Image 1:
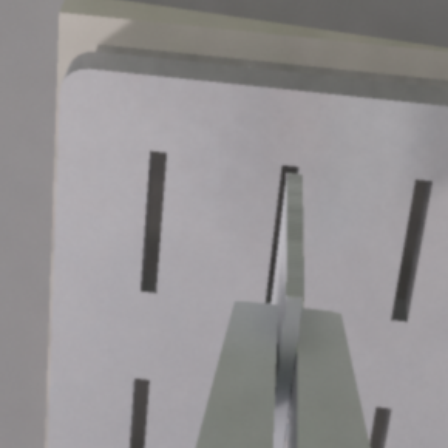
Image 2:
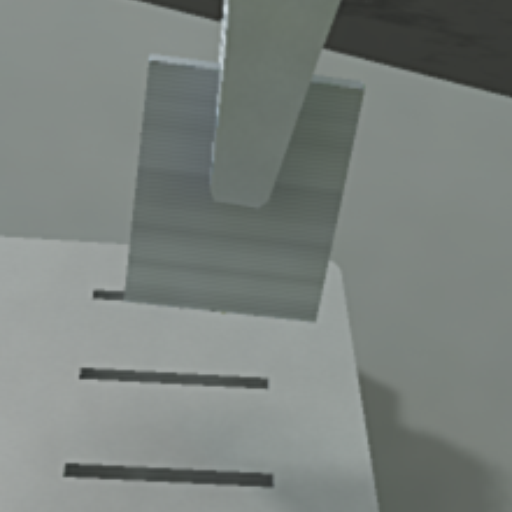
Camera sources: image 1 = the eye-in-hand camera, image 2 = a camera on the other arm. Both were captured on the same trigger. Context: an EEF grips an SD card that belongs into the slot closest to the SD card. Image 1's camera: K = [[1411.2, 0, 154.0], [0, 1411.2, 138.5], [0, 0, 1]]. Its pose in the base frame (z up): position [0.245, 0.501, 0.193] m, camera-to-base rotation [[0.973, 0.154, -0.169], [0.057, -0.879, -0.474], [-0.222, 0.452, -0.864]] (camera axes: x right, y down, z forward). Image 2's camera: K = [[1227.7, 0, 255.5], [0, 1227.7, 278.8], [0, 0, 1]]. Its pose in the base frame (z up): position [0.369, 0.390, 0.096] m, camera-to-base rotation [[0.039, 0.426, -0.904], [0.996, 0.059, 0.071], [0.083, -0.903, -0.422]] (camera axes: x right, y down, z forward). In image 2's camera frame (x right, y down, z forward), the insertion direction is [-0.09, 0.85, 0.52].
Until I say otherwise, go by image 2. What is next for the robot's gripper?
Swing the SD card's back end 3° left, pivoting on its leading end. Shift the SD card 5 mm left. Then guide it straight in.
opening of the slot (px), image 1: (281,238)
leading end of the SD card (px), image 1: (285,251)
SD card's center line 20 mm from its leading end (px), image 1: (284,329)
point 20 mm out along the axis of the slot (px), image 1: (277,317)
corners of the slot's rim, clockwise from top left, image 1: (281,164), (299,166), (281,307), (264,305)
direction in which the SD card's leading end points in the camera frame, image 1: [0.09, -0.42, 0.90]
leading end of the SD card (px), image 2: (220,308)
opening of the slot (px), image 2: (174,378)
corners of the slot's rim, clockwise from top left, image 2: (80,367), (268,378), (268,389), (79,378)
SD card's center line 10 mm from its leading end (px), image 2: (231,240)
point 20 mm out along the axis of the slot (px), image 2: (183,244)
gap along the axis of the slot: 11 mm
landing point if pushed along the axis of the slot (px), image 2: (214,382)
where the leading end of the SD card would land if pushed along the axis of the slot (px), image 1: (287,208)
